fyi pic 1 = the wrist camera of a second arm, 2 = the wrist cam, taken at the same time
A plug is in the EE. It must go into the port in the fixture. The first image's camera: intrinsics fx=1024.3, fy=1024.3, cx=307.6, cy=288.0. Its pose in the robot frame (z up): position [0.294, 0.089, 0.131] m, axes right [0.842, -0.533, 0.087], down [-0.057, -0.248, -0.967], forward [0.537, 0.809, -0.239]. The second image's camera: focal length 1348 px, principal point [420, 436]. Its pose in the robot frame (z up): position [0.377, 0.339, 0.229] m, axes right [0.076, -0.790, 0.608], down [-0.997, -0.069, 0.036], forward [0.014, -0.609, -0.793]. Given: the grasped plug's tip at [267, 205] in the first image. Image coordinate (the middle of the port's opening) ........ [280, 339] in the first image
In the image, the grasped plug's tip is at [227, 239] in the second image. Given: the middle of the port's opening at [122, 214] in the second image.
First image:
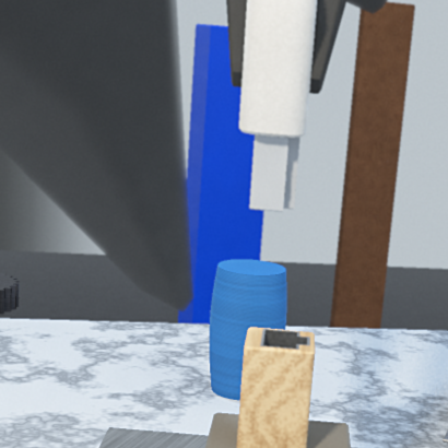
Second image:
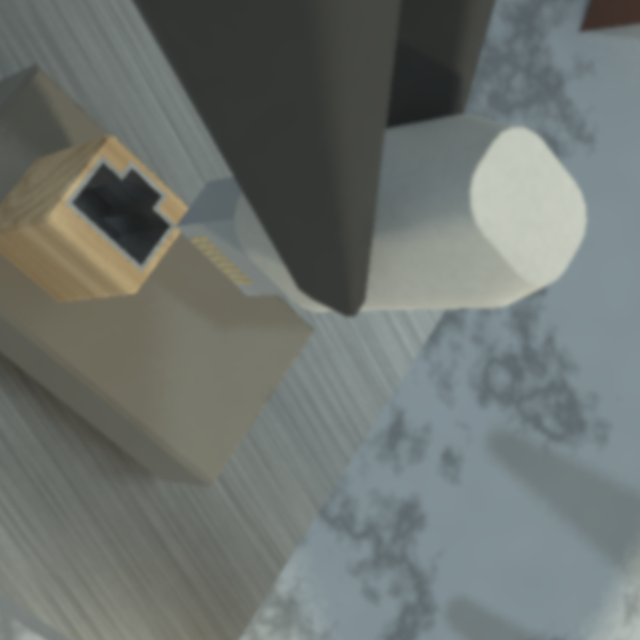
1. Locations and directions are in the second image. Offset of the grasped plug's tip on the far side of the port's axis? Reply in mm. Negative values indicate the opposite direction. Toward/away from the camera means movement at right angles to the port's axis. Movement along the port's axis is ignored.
-2.2

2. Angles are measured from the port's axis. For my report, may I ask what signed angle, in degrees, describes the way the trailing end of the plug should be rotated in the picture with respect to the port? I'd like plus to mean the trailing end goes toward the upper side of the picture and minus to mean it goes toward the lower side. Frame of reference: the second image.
+2°

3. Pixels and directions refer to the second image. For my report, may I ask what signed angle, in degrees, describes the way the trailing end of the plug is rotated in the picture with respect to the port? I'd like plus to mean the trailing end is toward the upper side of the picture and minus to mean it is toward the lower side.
-2°

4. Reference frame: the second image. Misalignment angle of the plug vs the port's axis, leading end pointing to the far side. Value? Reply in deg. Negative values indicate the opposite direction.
-1
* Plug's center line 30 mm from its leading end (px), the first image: [278, 54]
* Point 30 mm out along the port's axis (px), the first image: [292, 199]
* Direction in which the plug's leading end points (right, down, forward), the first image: [-0.08, 0.96, 0.27]
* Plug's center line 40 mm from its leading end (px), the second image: [461, 214]
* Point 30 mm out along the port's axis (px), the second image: [239, 188]
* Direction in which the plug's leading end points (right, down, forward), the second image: [-0.63, -0.06, 0.78]
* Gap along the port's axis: 28.9 mm
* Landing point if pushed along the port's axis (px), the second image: [115, 257]
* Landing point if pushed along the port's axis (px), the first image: [256, 340]

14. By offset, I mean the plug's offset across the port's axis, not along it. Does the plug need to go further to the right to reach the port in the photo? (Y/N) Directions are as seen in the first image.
Y

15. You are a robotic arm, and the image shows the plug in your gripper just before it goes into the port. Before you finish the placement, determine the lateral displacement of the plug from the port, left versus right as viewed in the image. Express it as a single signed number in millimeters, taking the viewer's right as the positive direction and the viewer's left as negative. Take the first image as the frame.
-5.0 mm
